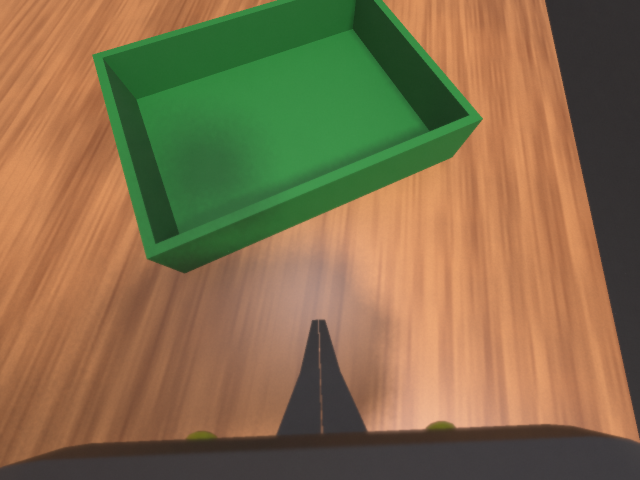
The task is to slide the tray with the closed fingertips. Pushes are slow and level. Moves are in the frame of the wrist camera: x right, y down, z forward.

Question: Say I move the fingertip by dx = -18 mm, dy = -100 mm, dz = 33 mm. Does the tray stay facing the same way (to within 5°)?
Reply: Yes.

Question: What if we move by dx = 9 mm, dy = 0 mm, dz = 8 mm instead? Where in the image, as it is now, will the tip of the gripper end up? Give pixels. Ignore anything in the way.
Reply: [341, 316]
